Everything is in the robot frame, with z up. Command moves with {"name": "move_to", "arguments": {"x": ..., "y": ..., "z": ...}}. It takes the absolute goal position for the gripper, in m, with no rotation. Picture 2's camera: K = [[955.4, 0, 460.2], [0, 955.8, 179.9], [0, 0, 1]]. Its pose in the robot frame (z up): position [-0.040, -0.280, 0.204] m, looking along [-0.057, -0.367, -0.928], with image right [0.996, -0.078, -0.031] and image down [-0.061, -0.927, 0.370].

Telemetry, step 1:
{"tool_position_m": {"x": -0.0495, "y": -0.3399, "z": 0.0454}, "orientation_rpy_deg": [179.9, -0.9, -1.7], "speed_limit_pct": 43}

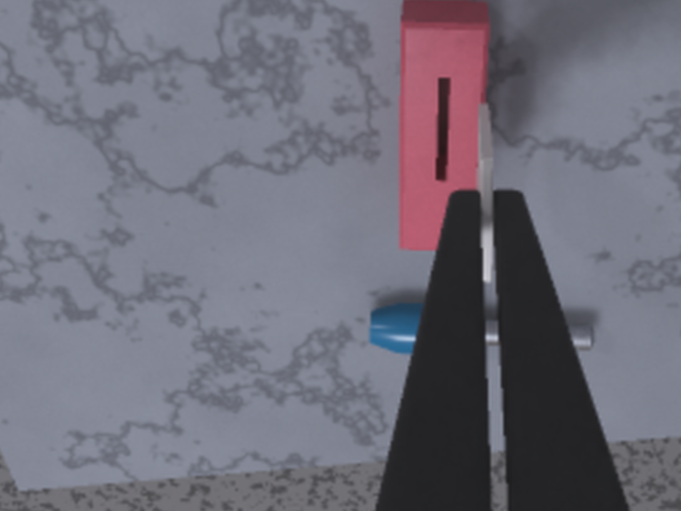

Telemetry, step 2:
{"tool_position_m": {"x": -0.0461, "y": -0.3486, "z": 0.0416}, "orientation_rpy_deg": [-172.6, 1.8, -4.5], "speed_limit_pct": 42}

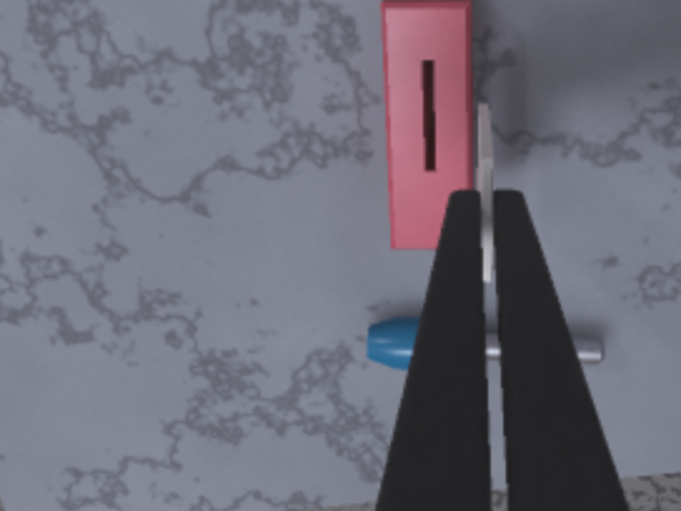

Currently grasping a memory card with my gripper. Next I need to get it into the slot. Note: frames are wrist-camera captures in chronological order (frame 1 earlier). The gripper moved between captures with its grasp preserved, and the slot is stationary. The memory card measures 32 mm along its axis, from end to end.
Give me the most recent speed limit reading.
42%

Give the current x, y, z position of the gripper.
{"x": -0.0461, "y": -0.3486, "z": 0.0416}

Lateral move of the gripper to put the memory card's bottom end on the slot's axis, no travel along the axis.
{"name": "move_to", "arguments": {"x": -0.0565, "y": -0.3390, "z": 0.0416}}
